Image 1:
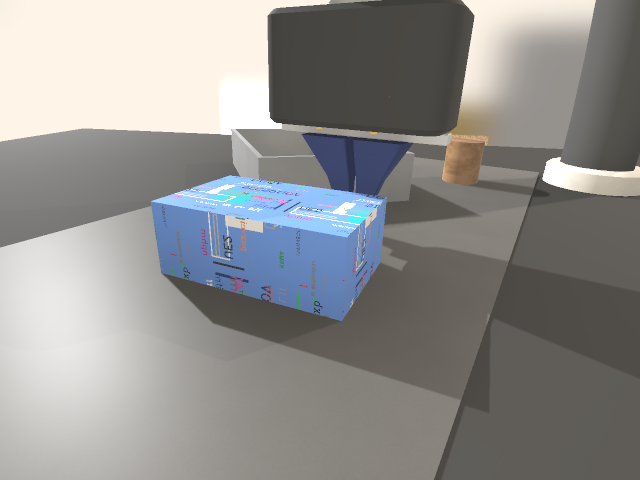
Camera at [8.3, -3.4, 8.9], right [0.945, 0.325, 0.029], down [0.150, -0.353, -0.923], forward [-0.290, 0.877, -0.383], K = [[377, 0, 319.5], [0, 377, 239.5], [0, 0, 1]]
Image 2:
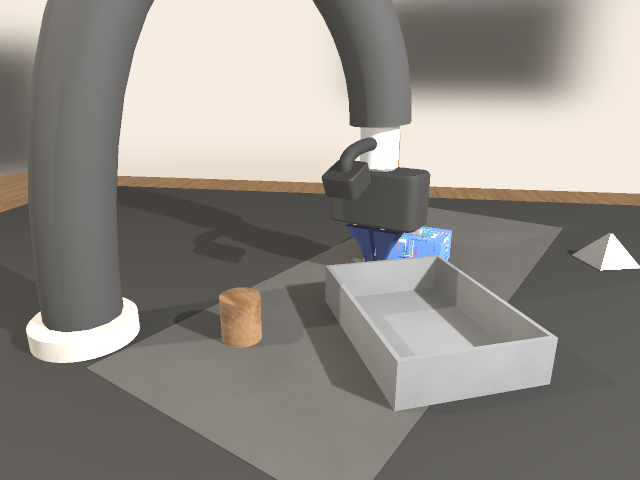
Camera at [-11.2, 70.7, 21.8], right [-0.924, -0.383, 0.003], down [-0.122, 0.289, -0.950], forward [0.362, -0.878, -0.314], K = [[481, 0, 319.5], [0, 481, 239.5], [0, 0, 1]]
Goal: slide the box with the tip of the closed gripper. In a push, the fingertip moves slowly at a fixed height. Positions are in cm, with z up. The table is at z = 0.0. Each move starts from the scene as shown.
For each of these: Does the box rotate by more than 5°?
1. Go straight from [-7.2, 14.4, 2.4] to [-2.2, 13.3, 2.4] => No
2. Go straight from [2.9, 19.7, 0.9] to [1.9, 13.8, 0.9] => Yes
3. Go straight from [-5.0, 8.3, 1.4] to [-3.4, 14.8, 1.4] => Yes
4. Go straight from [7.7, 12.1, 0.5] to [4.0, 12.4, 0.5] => No
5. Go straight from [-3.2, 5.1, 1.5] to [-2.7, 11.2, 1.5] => Yes
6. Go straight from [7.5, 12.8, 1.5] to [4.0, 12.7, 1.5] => No
